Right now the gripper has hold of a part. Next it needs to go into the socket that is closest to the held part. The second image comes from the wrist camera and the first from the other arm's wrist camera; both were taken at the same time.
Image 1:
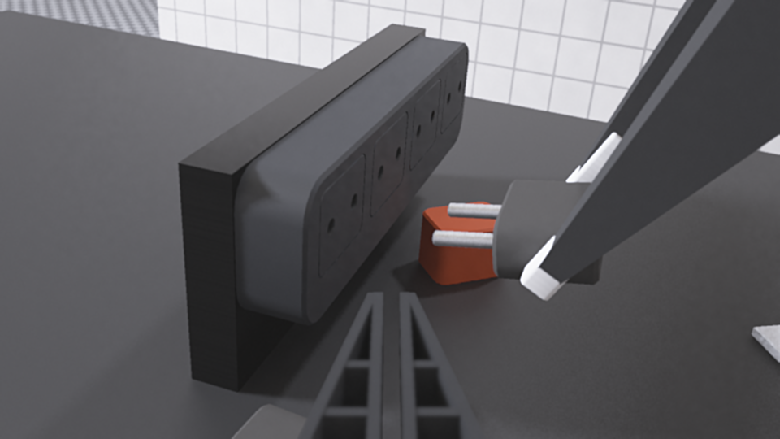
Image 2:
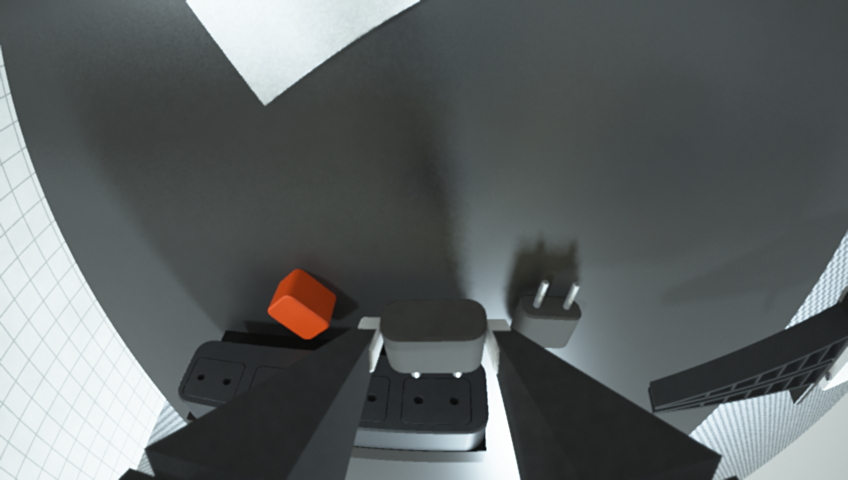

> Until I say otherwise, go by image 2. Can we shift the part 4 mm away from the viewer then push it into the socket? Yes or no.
No. Swing the part's tail end 2° to the right and 9° away from the viewer, pivoting on its tip. Then make that move, and guide it straight in.
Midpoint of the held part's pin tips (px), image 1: [441, 223]
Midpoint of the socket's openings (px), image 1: [343, 214]
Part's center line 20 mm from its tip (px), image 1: [507, 227]
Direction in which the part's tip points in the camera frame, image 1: [-0.95, -0.05, 0.30]
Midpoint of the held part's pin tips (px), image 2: [436, 373]
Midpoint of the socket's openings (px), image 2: [436, 400]
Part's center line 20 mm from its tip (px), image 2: [435, 353]
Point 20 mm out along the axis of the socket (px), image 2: [437, 380]
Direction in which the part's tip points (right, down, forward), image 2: [0.05, 0.69, 0.72]
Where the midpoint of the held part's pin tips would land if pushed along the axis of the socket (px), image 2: [435, 406]
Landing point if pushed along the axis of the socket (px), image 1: [344, 202]
